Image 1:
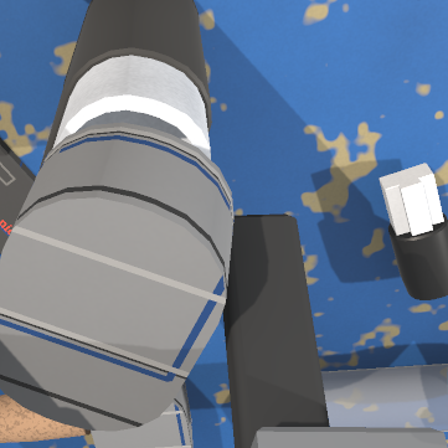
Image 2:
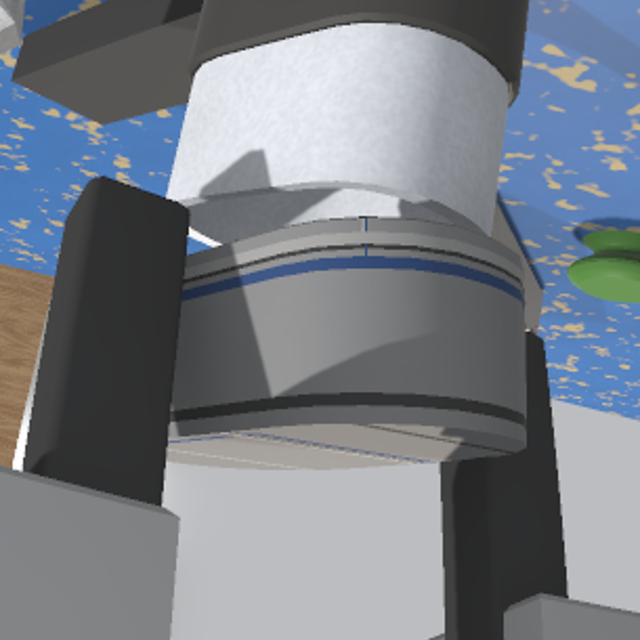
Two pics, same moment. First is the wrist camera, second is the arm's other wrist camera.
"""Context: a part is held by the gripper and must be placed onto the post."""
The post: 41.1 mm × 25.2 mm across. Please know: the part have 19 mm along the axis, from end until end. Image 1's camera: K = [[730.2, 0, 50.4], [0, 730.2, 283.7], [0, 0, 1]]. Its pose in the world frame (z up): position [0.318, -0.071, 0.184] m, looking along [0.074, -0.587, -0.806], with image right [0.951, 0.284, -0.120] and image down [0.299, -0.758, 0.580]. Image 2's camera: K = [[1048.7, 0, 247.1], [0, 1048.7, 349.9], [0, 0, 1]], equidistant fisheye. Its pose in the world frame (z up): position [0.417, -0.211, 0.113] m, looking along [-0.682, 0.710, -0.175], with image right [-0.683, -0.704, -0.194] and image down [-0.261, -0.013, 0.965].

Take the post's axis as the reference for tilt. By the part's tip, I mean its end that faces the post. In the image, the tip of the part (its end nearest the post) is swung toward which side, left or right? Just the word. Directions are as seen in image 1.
right

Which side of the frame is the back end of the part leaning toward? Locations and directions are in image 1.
Left

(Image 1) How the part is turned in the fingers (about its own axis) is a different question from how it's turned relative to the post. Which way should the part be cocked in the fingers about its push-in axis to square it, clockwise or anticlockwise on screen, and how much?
anticlockwise, 19°

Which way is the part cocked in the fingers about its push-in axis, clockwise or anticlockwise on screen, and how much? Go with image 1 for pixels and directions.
clockwise, 19°

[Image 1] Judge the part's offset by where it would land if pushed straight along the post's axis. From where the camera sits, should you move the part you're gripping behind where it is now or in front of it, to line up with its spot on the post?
In front

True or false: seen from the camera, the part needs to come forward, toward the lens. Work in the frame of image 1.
True

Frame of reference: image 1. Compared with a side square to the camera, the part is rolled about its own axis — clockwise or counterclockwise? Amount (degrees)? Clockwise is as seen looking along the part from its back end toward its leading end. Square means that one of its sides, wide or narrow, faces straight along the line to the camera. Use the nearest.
Clockwise, 4°

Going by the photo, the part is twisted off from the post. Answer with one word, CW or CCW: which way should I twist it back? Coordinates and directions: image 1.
CW

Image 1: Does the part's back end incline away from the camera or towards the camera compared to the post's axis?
Away

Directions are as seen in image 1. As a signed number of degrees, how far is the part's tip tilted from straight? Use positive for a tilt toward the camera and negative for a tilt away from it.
+6°
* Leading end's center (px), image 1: [115, 249]
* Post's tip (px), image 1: [113, 211]
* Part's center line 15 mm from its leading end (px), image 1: [97, 311]
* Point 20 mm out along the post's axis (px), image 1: [106, 280]
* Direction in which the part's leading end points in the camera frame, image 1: [0.24, -0.65, 0.72]
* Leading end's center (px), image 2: [317, 278]
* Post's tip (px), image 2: [318, 230]
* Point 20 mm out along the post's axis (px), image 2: [286, 399]
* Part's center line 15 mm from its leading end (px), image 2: [314, 412]
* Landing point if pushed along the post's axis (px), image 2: [328, 223]
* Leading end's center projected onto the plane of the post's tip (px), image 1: [117, 228]

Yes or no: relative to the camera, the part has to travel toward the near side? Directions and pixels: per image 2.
No

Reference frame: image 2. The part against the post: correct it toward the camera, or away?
away
